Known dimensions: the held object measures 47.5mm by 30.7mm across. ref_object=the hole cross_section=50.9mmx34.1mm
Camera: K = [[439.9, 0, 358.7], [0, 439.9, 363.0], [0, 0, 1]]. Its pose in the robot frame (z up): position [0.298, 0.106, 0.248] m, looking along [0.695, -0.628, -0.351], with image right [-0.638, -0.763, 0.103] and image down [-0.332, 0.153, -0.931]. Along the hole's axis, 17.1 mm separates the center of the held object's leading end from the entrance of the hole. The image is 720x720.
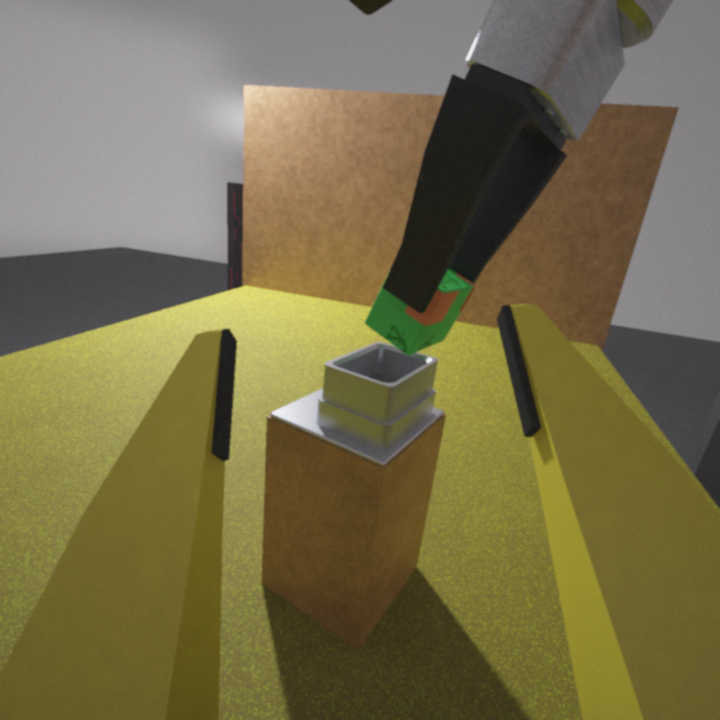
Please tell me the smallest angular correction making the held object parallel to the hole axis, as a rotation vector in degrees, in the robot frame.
[-8, 18, 0]
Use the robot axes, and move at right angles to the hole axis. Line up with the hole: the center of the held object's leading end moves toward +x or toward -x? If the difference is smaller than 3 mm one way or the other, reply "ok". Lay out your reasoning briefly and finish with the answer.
Move to the right ≈ -9.7 mm, along [-0.73, -0.69, 0.00]
Move further from the camera ≈ -3.4 mm, along [0.69, -0.73, 0.00]
x: -9.7 × -0.73 + -3.4 × 0.69 = 4.7 mm
Answer: +x
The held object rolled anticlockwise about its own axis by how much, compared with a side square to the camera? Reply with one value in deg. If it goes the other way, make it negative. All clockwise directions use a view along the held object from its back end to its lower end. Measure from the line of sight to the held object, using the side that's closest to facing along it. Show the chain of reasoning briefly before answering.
Across its lower end, its midline runs from [385, 318] to [426, 347]
Square to the camera, that would run from [382, 320] to [429, 345]
So it's rolled about 19° clockwise
Answer: -19
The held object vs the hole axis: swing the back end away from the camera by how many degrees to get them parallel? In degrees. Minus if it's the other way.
7
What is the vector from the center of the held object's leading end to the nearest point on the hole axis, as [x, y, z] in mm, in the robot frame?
[4.7, 9.1, 0.0]
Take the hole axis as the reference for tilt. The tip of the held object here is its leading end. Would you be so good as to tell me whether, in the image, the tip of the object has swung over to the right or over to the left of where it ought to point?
It has swung 19° over to the left.
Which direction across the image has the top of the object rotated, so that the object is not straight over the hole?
Right
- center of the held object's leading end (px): [405, 332]
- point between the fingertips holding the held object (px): [425, 295]
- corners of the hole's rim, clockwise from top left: [333, 364], [380, 344], [430, 358], [388, 382]
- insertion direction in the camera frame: [-0.10, 0.93, 0.35]
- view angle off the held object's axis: 69 degrees
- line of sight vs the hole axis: 70 degrees
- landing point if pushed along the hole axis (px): [401, 361]
